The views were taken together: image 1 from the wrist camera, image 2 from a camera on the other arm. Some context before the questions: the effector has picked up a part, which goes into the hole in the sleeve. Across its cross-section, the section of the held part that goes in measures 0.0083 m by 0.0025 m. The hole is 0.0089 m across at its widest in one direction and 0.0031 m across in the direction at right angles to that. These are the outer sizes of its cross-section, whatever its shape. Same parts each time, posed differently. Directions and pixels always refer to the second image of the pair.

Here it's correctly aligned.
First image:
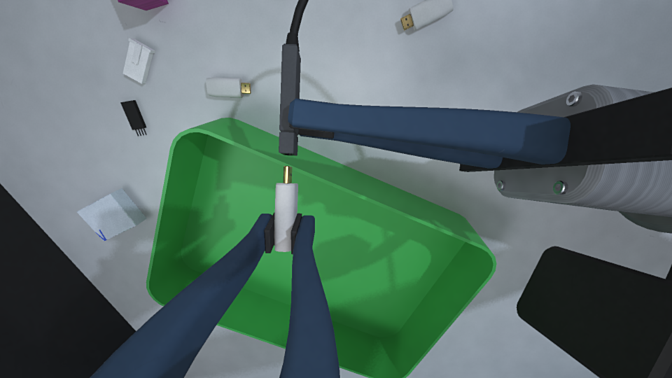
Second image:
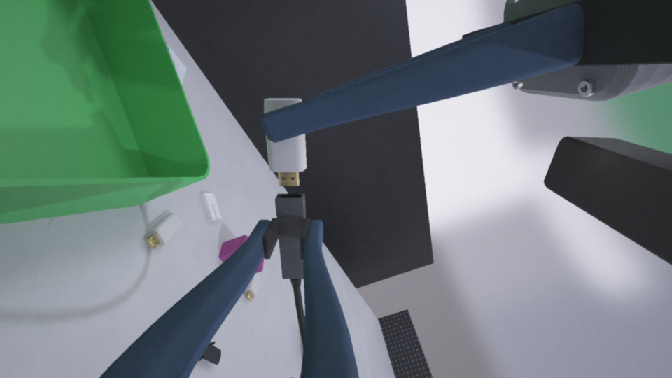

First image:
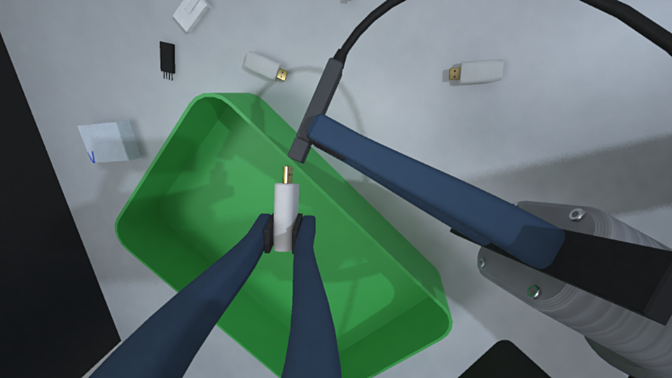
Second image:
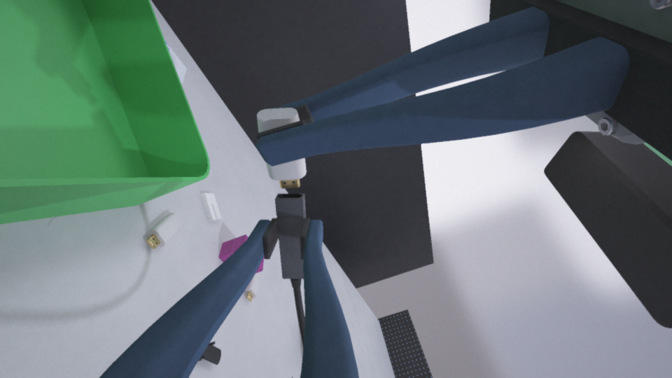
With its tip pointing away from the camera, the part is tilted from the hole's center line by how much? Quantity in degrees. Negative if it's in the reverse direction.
21

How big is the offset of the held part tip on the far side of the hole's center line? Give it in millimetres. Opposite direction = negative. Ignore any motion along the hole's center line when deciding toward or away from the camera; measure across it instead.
1.9

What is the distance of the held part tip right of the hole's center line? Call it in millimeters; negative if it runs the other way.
0.4

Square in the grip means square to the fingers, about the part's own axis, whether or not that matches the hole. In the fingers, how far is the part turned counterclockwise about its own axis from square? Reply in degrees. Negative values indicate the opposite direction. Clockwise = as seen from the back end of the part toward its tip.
6

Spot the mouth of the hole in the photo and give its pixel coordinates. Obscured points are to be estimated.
[290, 195]

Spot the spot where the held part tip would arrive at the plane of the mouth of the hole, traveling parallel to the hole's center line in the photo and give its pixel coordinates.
[290, 194]

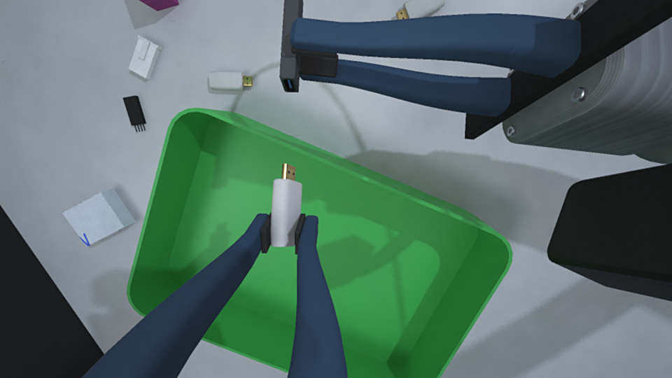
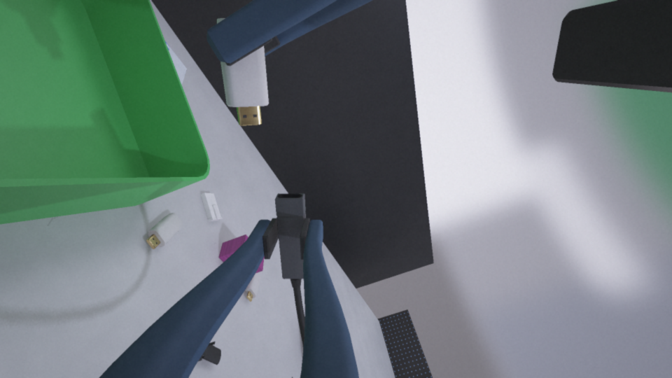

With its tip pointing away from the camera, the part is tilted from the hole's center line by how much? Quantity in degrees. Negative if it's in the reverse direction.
0

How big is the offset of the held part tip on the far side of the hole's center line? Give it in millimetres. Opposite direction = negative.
3.8

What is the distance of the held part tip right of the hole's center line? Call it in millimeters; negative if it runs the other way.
-12.5

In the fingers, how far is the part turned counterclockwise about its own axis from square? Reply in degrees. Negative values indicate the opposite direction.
24

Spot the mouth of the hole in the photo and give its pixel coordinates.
[290, 195]

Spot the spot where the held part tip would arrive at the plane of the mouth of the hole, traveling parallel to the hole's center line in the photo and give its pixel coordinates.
[259, 195]
